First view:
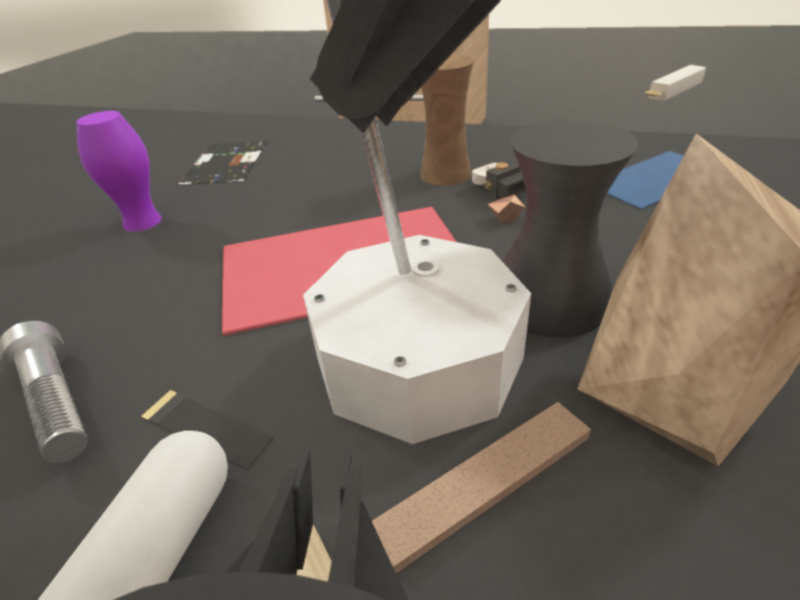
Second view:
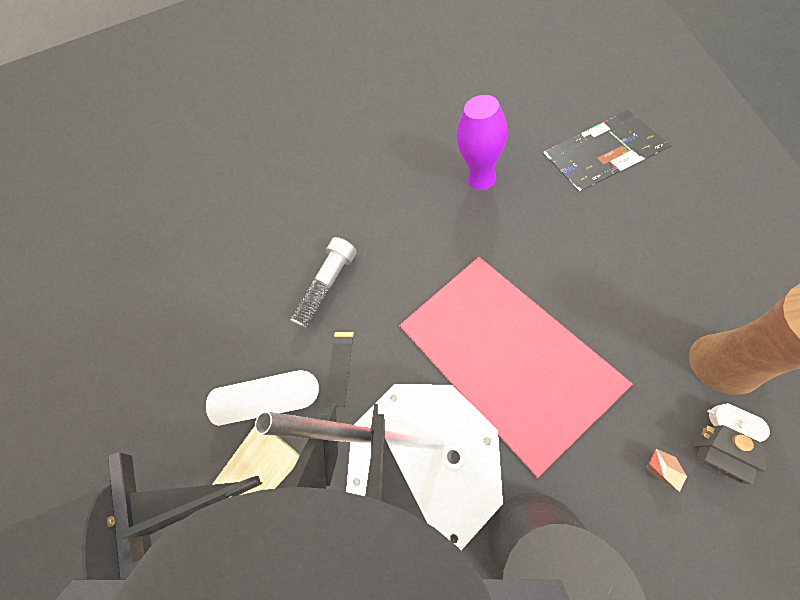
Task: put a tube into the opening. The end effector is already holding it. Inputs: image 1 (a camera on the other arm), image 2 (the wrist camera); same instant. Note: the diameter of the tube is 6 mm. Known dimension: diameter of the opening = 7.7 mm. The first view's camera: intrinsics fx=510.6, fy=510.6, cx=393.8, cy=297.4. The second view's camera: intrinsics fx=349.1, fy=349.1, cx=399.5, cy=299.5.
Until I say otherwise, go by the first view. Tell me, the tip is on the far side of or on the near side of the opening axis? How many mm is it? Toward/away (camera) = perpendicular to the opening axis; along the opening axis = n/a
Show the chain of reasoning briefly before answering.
Tip at (404, 270), opening at (425, 266)
Gap along the axis ≈ 1.3 mm
Pushed straight in, it lands at (404, 272)
Its miss has a component of 4.9 px to the near side
Scale that way ≈ 1.28 px/mm
Offset = 4.9 / 1.28 = 3.8 mm
So: near side, 3.8 mm

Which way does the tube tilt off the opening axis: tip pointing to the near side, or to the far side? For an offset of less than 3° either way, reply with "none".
far side

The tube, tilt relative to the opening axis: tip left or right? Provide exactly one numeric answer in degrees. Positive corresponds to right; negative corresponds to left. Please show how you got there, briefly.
Tip at (404, 270)
50 mm back along its center line: (382, 179)
If it were straight, that would be at (397, 162)
The difference has a component of 15.1 px left
At about 2.67 px/mm, that's 15.1 / 2.67 = 5.7 mm
Its rear end leans asin(5.7 / 50) = 7° that way, so its tip points right
So: +7

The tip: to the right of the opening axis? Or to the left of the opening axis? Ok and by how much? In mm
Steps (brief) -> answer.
Tip at (404, 270), opening at (425, 266)
Gap along the axis ≈ 1.3 mm
Pushed straight in, it lands at (404, 272)
Its miss has a component of 20.9 px left
Scale that way ≈ 2.24 px/mm
Offset = 20.9 / 2.24 = 9.3 mm
So: left, 9.3 mm
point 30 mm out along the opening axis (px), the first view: (423, 206)
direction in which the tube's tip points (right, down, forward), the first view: [0.18, 0.62, 0.76]
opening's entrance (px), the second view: (453, 457)
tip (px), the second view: (439, 444)
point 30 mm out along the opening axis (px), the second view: (448, 456)
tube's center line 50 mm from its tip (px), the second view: (401, 439)
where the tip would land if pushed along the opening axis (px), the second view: (439, 444)

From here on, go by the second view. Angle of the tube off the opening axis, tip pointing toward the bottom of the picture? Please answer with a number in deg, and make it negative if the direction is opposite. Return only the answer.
+1
